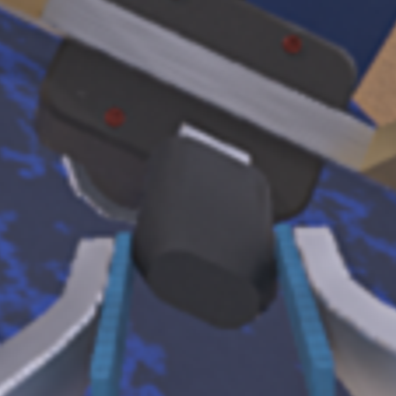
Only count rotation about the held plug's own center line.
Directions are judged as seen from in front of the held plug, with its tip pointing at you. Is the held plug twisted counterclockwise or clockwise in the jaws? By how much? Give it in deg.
Counterclockwise, 30 degrees
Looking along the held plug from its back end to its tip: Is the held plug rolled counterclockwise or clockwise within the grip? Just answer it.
Clockwise
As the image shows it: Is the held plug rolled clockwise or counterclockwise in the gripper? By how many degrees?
Clockwise, 30 degrees
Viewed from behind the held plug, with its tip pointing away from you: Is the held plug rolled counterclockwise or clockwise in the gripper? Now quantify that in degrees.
Clockwise, 30 degrees
